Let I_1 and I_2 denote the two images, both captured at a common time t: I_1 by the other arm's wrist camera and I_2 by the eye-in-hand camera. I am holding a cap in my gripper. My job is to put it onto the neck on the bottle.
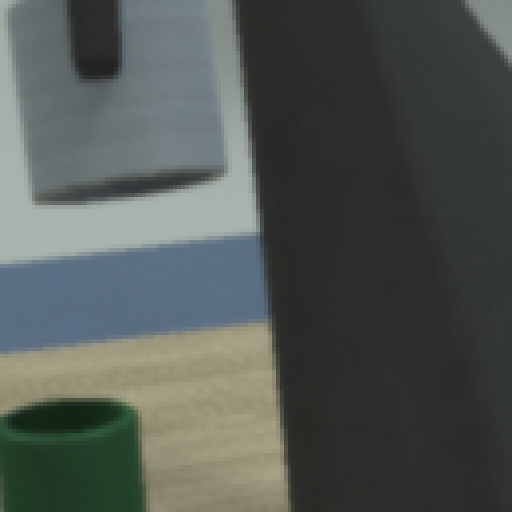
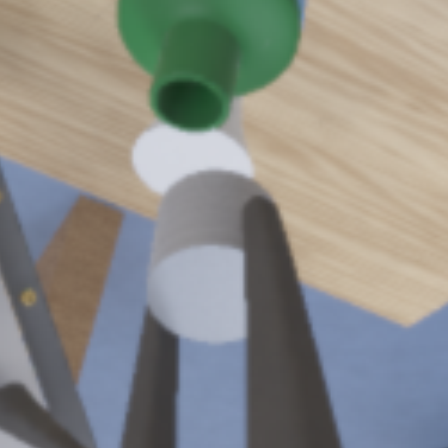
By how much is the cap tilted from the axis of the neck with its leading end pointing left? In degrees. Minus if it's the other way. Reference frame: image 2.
4
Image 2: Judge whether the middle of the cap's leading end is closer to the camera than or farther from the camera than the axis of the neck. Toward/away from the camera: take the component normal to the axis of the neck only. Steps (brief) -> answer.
Image 2: leading end at [217, 217], neck at [188, 105]
Image 1: leading end at [130, 188], neck at [64, 416]
Let g be the gap along the axis, d the offset away from image 2's camera, and s the offset to the right in image 2
s ≈ 8.9 mm
In image 2 it looks 16.6 mm out along the axis: 0.72 g + 0.7 d - 0.03 s = 16.6
In image 1 it looks 21.9 mm out along the axis: 0.96 g - 0.26 d + 0.11 s = 21.9
Solving: g = 22.1 mm, d = 1.3 mm
Final answer: farther
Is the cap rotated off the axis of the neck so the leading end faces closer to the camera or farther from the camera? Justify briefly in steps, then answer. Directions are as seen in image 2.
Leading end at [217, 217]
10 mm back along its center line: [215, 256]
If it were straight, that would be at [208, 266]
The difference has a component of 9.2 px closer to the camera
At about 3.55 px/mm, that's 9.2 / 3.55 = 2.6 mm
Its back end leans asin(2.6 / 10) = 15° that way, so its leading end points farther from the camera
Final answer: farther
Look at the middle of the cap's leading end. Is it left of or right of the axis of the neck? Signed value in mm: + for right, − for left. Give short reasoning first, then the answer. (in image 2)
Leading end at [217, 217], neck at [188, 105]
Gap along the axis ≈ 22.1 mm
Pushed straight on, it lands at [236, 121]
Its miss has a component of 49.5 px right
Scale that way ≈ 5.59 px/mm
Offset = 49.5 / 5.59 = 8.9 mm
Final answer: 8.9
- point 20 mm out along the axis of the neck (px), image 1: [45, 223]
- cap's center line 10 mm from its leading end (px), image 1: [116, 89]
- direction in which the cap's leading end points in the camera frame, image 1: [0.14, 0.99, -0.01]
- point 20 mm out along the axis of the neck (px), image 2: [168, 190]
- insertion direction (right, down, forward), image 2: [0.16, -0.80, 0.57]
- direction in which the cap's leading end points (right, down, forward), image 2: [0.04, -0.65, 0.76]
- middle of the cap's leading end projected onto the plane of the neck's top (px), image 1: [148, 402]
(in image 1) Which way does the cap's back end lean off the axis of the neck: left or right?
left
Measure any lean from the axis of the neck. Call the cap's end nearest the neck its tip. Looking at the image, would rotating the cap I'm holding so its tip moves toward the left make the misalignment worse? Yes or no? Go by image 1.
No
